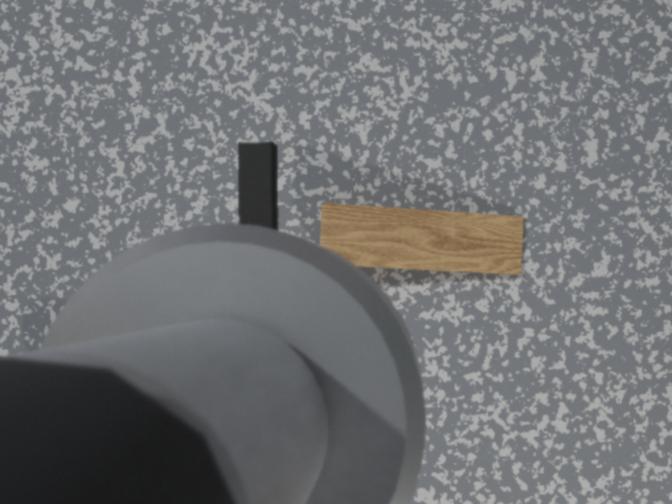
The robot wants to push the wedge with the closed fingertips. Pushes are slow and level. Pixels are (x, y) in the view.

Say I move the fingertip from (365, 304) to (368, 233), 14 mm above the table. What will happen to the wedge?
It slides, and turns clockwise by about 20° (seen from above).
